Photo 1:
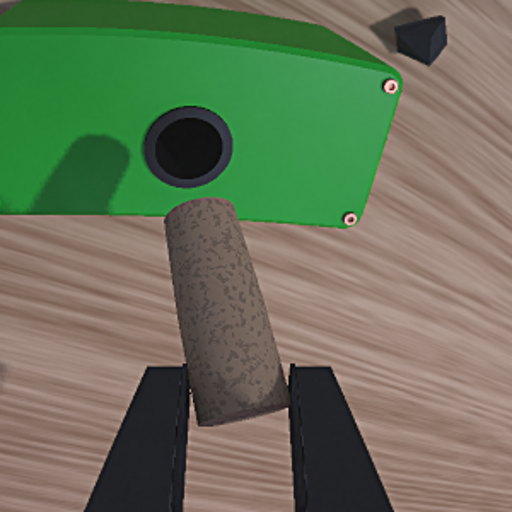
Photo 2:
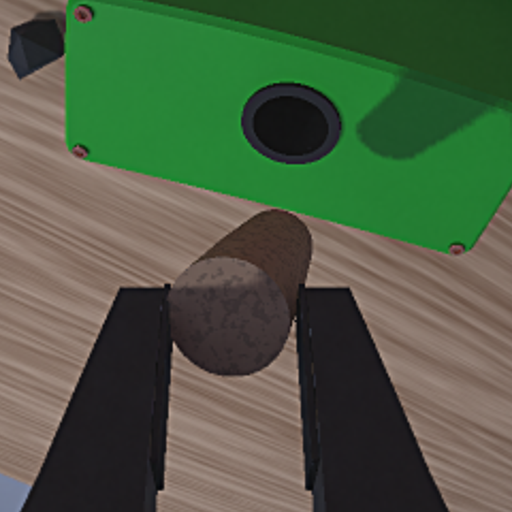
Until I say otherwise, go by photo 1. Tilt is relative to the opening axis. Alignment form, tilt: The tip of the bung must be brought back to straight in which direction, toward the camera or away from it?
The tip must be brought back 33° away from the camera.
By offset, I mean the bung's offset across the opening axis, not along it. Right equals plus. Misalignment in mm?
-1.9 mm
